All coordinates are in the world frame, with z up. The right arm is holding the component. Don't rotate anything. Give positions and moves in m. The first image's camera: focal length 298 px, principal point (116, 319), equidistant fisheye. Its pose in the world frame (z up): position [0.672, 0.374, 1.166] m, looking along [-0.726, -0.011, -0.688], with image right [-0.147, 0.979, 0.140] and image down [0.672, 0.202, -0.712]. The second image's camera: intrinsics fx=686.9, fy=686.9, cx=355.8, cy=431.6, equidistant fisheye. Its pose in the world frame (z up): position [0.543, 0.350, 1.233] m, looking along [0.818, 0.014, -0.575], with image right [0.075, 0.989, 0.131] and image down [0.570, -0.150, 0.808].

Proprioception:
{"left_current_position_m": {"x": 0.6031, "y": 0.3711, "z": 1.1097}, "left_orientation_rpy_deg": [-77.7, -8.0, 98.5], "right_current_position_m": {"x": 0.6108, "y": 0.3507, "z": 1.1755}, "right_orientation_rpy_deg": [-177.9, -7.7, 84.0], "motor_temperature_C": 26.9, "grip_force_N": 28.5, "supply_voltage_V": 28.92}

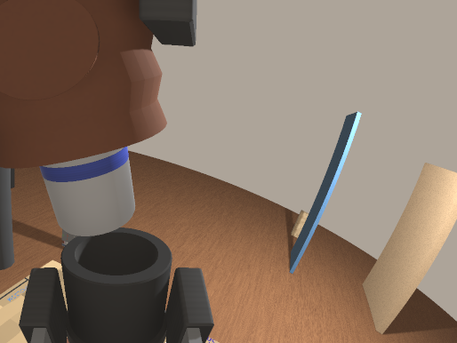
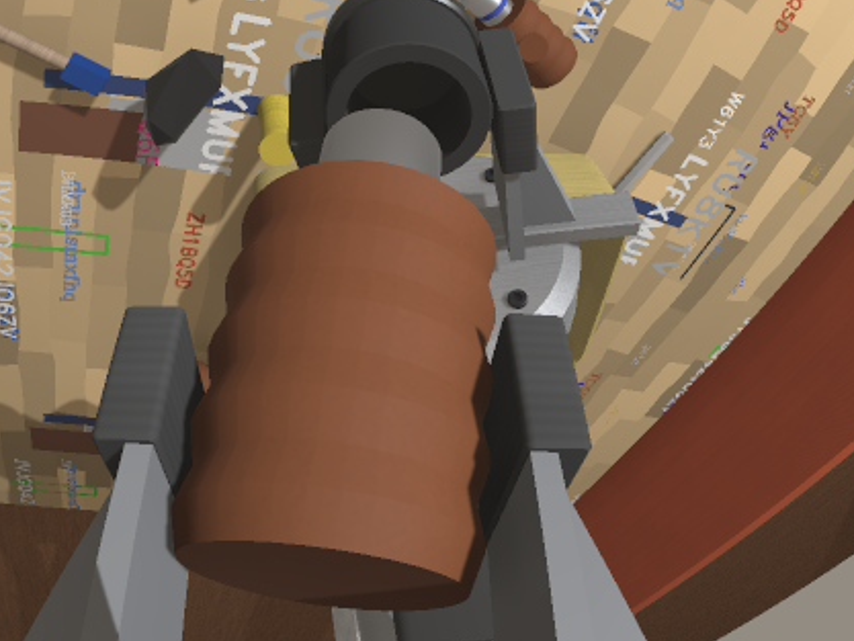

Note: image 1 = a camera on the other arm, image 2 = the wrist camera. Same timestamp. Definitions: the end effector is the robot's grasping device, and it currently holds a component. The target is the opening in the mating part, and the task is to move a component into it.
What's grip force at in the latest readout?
28.5 N
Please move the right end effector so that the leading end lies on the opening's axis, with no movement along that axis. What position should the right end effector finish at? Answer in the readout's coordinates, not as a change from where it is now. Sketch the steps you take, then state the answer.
Now at {"x": 0.6108, "y": 0.3507, "z": 1.1755}
Move by {"x": -0.0003, "y": 0.0049, "z": 0.0007}
x: 0.6108 - 0.0003 = 0.6105
y: 0.3507 + 0.0049 = 0.3556
z: 1.1755 + 0.0007 = 1.1762
Answer: {"x": 0.6105, "y": 0.3556, "z": 1.1762}
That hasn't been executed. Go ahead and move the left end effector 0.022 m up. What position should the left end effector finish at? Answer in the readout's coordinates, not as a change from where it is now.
{"x": 0.6031, "y": 0.3711, "z": 1.1317}
